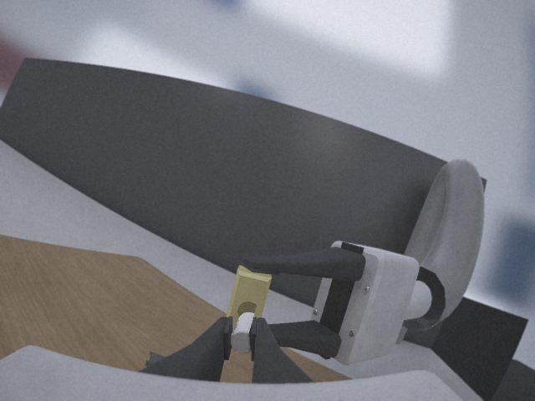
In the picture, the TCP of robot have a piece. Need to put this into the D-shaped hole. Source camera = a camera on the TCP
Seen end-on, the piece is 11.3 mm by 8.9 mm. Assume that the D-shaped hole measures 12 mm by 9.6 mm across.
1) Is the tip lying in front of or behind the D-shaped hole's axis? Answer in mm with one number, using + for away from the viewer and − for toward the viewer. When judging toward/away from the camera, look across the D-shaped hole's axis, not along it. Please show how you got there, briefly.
Tip at [249, 322], D-shaped hole at [248, 311]
Gap along the axis ≈ 10.5 mm
Pushed straight in, it lands at [250, 315]
Its miss has a component of 3.1 px away from the viewer
Scale that way ≈ 1.67 px/mm
Offset = 3.1 / 1.67 = 1.9 mm
=> 1.9
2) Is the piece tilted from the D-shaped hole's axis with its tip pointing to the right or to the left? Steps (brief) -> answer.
Tip at [249, 322]
20 mm back along its center line: [244, 337]
If it were straight, that would be at [247, 337]
The difference has a component of 3.0 px to the left
At about 2.23 px/mm, that's 3.0 / 2.23 = 1.3 mm
Its tail end leans asin(1.3 / 20) = 4° that way, so its tip points to the right
=> Right
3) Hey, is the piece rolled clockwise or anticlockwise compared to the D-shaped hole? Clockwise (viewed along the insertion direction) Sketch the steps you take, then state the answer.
Across its tip, its midline runs from [241, 322] to [256, 321]
Matched to the D-shaped hole, that would run from [242, 320] to [256, 323]
So it's rolled about 18° anticlockwise
=> Anticlockwise
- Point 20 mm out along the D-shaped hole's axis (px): [246, 325]
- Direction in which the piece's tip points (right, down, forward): [0.06, 0.06, 1.00]
